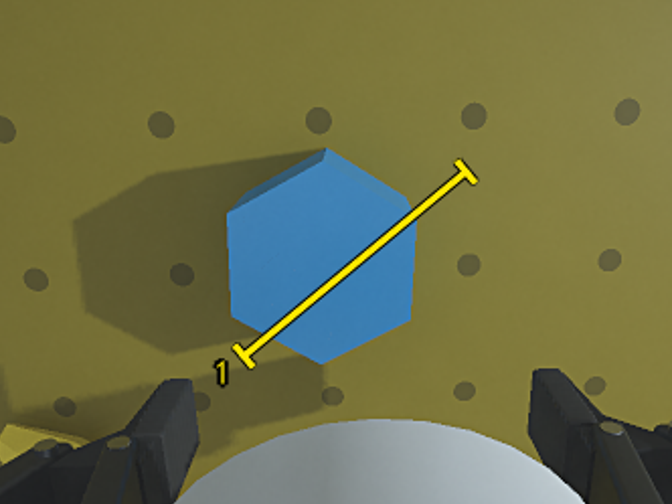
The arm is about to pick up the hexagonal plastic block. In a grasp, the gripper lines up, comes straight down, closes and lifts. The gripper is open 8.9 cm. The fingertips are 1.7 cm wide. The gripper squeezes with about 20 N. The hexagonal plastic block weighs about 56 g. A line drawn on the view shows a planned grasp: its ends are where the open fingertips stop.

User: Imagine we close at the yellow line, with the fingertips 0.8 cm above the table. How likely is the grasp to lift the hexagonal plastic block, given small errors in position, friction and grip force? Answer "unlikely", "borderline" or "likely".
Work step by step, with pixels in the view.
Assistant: Open fingertips: (243, 356) and (465, 171)
Way in: clear.
The fingers overlap it by 2.3 cm from their tips.
Width at the pads: 5.1 cm
Once gripped, the pads press on it about 10° from head-on.
Weight: about 56 g
Center of mass: (323, 253), 1.0 cm horizontally from the middle of where it's gripped
The pads can hold that.
Answer: likely
